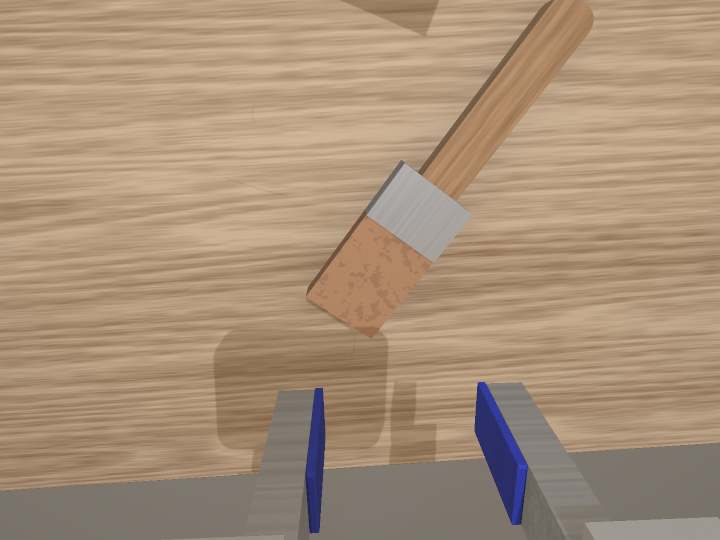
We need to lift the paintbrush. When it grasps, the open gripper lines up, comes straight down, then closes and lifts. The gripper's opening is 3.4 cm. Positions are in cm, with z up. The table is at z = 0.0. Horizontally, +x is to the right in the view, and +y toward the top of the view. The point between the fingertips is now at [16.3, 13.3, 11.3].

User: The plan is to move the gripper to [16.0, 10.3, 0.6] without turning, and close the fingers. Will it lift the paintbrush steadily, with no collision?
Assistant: No.
